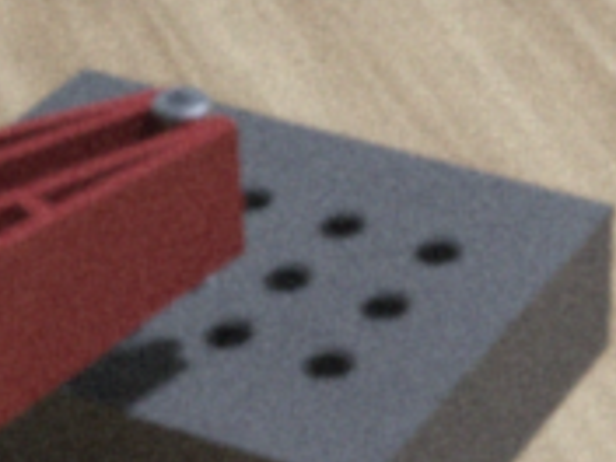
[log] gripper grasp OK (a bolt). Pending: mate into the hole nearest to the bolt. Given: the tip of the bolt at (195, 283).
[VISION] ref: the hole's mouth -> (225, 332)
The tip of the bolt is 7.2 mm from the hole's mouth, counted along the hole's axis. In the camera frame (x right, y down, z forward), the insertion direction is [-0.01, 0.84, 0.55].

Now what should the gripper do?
Move the bolt 2.9 mm right and 0.9 mm away from the camera. Then guide it straight in.
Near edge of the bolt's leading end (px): (195, 293)
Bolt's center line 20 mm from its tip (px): (183, 121)
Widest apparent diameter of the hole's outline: 50 px
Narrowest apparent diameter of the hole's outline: 28 px
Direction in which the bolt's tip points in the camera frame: [-0.01, 0.84, 0.55]
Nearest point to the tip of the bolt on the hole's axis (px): (222, 277)
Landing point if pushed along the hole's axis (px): (199, 338)
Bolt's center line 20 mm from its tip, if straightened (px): (183, 121)
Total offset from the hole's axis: 3.0 mm
